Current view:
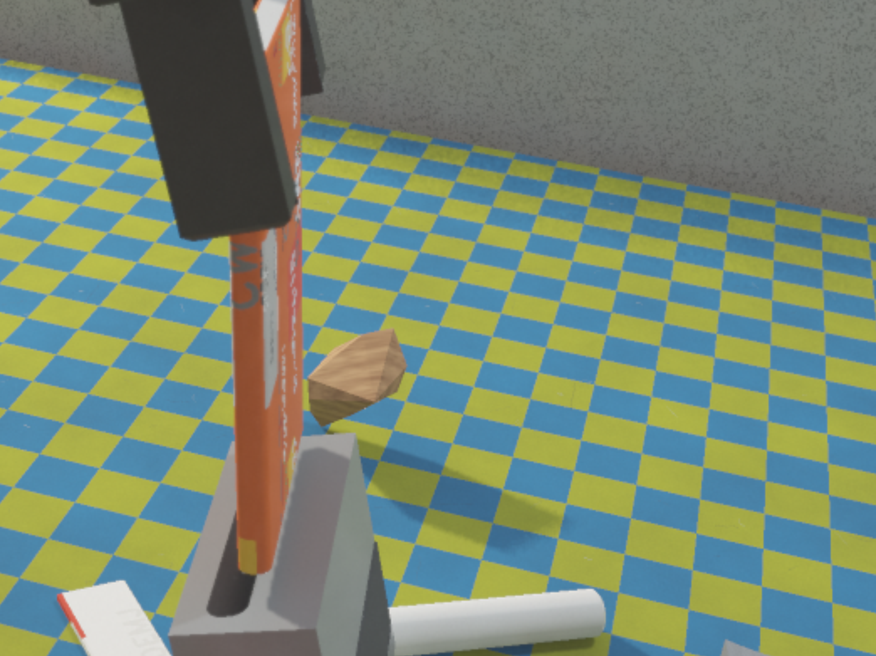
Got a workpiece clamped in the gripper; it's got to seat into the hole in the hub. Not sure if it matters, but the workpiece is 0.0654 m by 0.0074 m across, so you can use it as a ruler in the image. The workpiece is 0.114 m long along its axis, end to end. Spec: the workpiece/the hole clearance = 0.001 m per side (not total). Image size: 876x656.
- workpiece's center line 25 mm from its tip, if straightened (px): (254, 400)
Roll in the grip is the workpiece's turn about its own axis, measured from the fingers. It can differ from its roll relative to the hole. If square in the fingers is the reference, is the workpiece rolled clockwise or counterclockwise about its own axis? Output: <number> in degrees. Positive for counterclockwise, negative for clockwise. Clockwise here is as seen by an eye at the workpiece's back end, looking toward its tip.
-2
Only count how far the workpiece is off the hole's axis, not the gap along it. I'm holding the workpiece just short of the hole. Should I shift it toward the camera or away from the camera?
I should shift it toward the camera.
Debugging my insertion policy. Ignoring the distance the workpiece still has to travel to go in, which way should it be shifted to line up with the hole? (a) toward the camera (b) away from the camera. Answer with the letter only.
a
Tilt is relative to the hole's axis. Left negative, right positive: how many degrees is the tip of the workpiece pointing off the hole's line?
-9°
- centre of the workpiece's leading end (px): (273, 493)
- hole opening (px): (250, 527)
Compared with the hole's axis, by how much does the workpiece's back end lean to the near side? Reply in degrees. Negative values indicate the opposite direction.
2
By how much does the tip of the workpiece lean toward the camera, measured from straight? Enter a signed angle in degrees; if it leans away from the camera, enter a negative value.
-2°
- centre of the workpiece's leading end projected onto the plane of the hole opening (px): (276, 511)
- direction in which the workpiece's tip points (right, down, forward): [0.02, 0.90, 0.43]
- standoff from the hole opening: 5.2 mm
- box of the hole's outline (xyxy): [207, 451, 287, 616]
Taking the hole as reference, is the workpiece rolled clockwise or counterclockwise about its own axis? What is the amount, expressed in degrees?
1° counterclockwise
